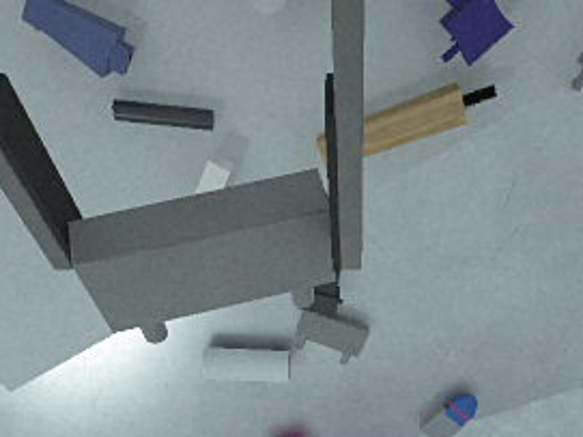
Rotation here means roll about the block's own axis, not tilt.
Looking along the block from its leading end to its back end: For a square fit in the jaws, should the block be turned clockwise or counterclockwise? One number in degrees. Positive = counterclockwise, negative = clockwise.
16
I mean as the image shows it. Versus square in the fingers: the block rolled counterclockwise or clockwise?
counterclockwise
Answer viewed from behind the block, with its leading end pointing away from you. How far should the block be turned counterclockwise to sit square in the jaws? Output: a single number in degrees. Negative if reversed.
-16
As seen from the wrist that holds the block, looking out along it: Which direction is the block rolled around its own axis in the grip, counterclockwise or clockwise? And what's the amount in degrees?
counterclockwise, 16°
